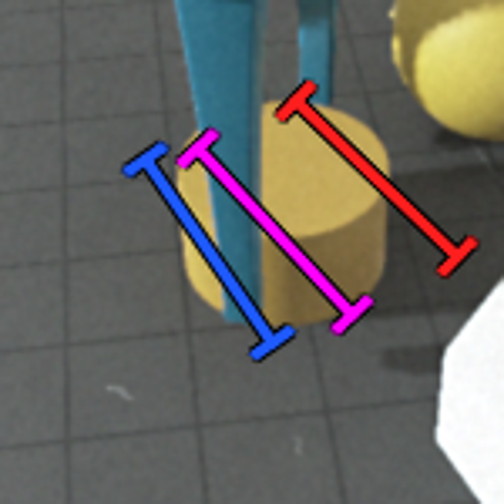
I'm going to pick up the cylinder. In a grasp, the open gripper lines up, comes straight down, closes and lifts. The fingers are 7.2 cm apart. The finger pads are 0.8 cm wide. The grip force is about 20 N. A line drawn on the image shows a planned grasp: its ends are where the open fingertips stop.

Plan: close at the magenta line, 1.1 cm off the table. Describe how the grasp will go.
It's held firmly, and lifts cleanly.
